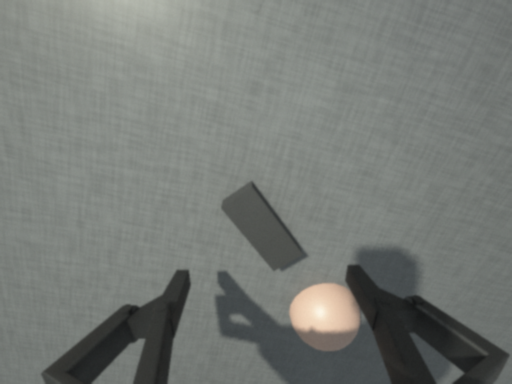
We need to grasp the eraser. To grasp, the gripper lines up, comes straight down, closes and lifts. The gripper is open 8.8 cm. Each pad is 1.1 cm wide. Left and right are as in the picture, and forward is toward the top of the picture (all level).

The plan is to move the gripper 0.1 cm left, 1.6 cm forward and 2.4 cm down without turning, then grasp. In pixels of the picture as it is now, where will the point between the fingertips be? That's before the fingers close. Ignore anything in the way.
(264, 229)

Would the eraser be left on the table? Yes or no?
No
